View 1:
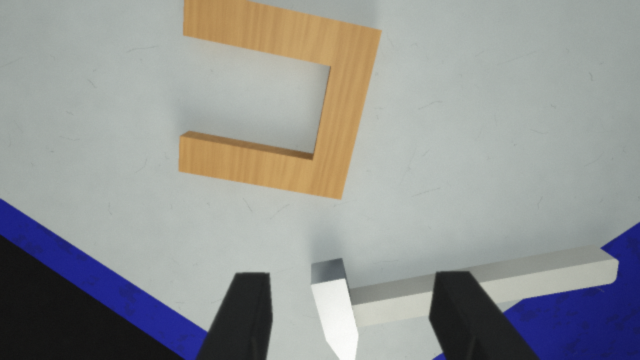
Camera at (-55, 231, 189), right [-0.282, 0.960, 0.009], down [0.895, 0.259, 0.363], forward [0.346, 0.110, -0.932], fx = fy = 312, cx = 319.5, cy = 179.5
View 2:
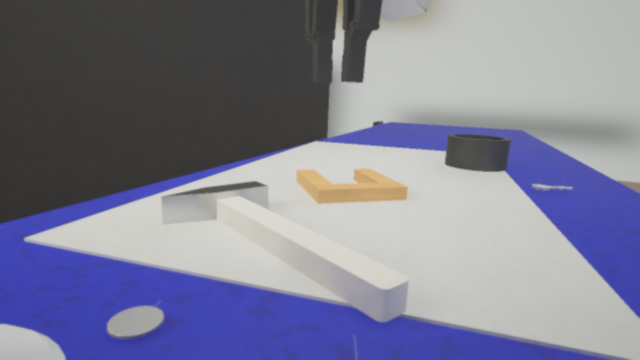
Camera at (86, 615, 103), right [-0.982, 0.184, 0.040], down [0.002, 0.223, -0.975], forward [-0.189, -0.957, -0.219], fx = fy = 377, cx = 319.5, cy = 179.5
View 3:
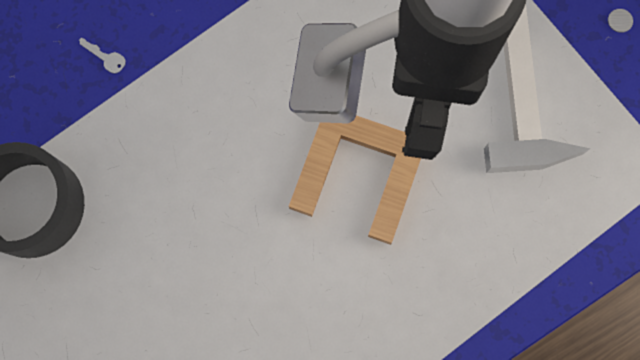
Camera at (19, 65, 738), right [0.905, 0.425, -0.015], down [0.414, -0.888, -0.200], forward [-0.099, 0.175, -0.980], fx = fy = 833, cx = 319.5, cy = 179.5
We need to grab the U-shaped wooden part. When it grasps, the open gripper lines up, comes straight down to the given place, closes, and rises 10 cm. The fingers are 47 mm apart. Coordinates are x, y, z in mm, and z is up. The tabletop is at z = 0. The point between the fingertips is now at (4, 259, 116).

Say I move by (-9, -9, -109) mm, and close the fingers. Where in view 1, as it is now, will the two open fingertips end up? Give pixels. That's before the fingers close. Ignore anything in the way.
(284, 154) and (361, 154)

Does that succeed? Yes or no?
No

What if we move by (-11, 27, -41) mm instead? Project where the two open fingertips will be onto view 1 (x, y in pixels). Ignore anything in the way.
(355, 220) and (468, 219)

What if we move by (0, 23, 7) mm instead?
(347, 331) and (513, 329)

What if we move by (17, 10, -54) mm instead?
(298, 247) and (397, 246)

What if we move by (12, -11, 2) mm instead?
(224, 325) and (383, 324)
